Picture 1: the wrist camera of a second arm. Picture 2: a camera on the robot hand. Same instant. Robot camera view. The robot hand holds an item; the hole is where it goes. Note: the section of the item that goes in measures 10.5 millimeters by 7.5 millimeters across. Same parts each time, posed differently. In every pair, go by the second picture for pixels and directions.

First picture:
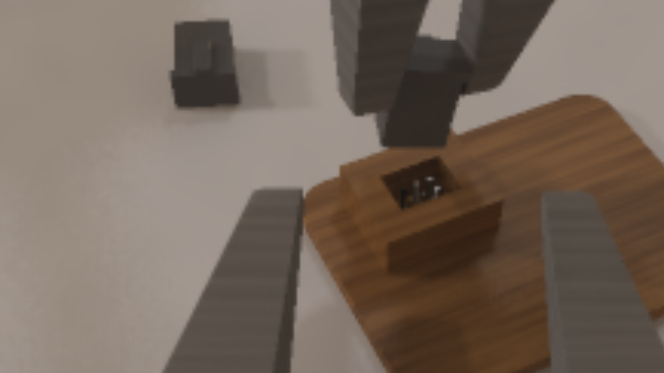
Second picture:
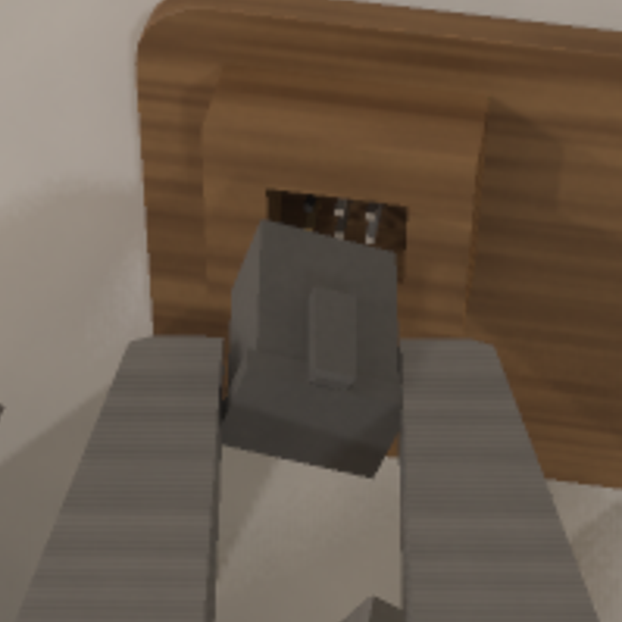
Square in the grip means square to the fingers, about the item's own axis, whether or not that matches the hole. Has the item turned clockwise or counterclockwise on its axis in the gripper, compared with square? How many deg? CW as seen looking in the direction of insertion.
Clockwise, 18 degrees
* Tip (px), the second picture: (313, 268)
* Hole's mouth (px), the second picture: (336, 236)

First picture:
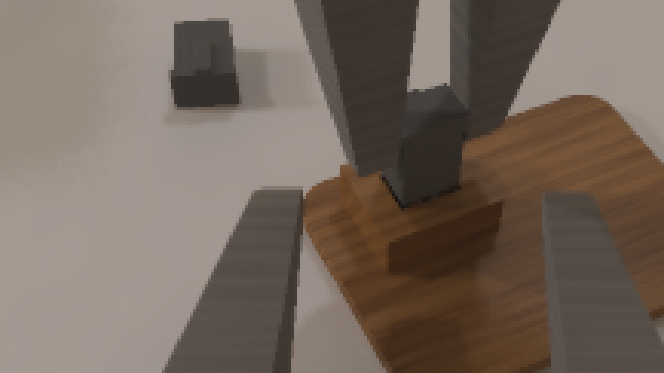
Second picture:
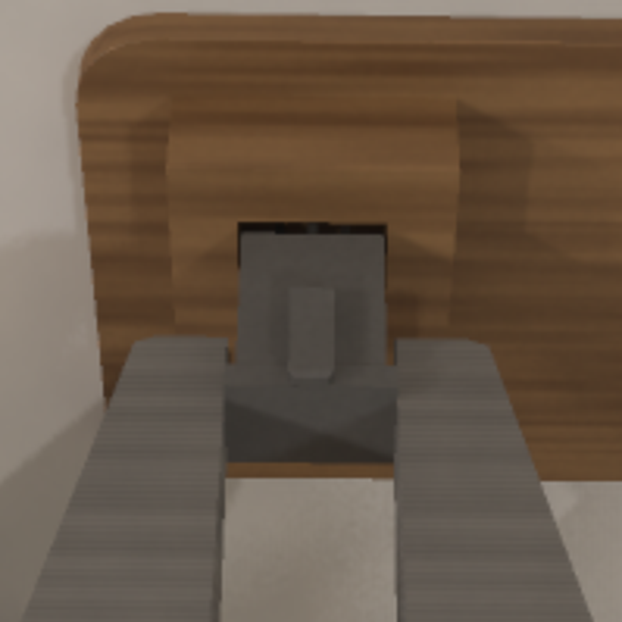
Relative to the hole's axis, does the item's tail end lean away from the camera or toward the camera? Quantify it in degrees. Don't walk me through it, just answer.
0 degrees
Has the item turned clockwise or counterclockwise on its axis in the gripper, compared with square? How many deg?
0 degrees
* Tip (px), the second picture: (312, 268)
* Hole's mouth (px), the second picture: (312, 263)

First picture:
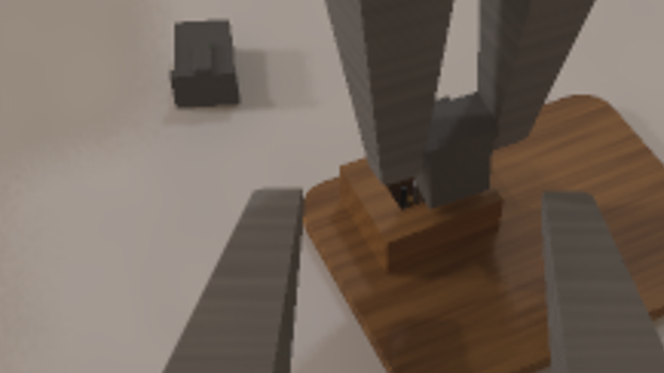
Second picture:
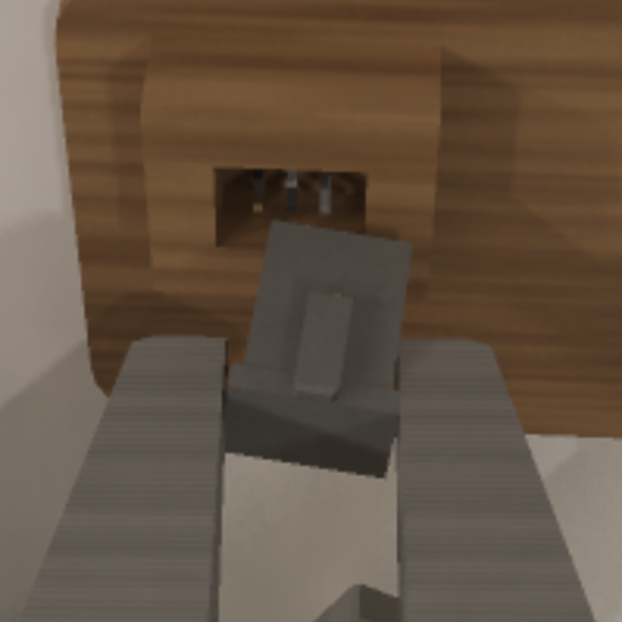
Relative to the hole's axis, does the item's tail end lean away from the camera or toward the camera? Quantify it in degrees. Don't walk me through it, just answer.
Away, 5 degrees
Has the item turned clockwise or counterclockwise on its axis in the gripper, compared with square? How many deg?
Clockwise, 5 degrees
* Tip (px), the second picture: (337, 261)
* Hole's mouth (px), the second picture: (290, 210)
